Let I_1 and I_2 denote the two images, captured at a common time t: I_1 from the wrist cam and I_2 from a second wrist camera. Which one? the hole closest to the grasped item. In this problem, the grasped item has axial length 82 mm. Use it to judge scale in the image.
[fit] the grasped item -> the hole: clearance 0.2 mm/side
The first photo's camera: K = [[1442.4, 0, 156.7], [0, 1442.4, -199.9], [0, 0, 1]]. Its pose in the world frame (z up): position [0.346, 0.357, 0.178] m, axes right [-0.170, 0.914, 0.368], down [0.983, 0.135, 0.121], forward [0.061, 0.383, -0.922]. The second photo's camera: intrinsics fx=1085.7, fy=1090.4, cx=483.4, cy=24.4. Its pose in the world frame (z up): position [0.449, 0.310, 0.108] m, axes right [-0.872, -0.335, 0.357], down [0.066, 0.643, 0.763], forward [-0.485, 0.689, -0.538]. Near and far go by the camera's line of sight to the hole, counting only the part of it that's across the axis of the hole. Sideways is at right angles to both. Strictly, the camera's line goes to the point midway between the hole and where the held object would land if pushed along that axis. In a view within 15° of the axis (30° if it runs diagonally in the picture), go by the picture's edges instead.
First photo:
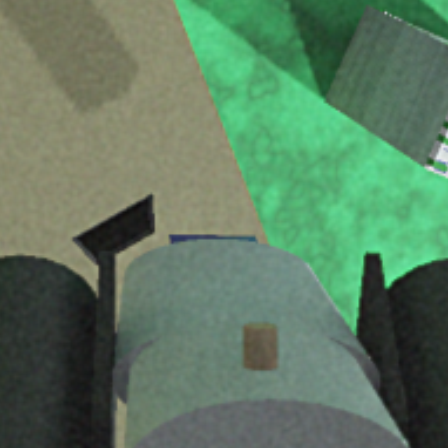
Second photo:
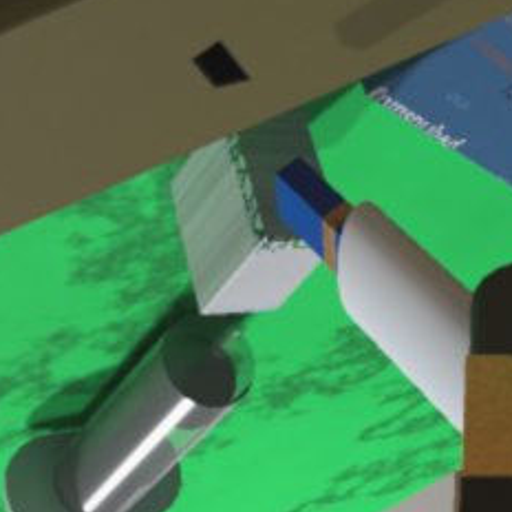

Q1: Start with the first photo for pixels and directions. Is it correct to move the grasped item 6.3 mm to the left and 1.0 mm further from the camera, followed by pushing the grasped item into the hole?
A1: No. Tilt the grasped item's tail end 5° to the right and 26° further from the camera, pivoting on its tip. Roll it 25° anticlockwise, as seen from its tail end. Then make that move, and slide it straight in.
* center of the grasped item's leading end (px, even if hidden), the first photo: [212, 251]
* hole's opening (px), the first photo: [119, 232]
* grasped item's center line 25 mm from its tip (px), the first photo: [222, 291]
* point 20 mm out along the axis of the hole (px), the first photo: [182, 305]
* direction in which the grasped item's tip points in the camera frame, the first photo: [0.00, 0.16, 0.99]
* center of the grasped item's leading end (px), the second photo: [288, 189]
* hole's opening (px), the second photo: [220, 67]
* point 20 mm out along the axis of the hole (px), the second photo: [256, 192]
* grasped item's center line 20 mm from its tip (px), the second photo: [375, 274]
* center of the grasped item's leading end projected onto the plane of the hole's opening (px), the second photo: [254, 78]
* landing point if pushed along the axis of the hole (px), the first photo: [151, 189]
